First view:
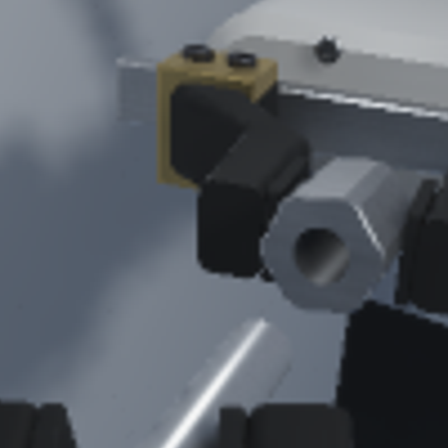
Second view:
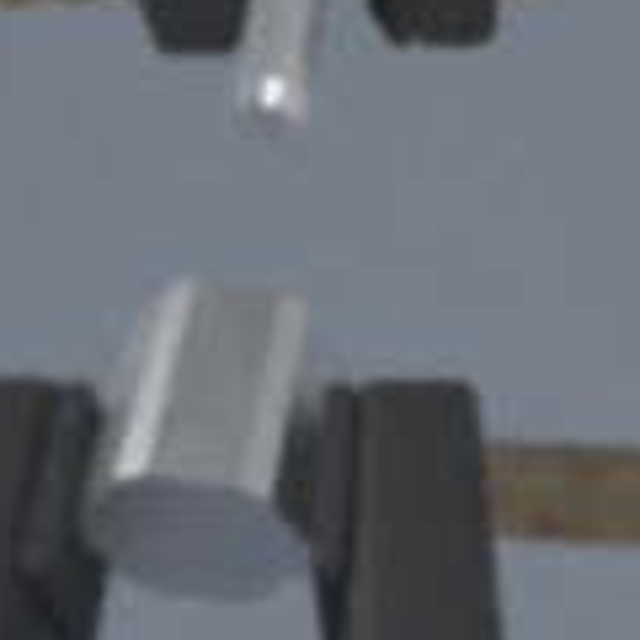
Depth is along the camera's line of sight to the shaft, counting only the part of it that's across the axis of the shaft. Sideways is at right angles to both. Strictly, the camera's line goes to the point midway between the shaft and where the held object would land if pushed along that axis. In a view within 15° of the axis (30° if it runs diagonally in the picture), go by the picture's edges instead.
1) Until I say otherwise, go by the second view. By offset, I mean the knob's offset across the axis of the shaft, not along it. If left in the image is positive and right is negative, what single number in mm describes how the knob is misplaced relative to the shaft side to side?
-1.3 mm

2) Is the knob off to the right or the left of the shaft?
It's off to the right.
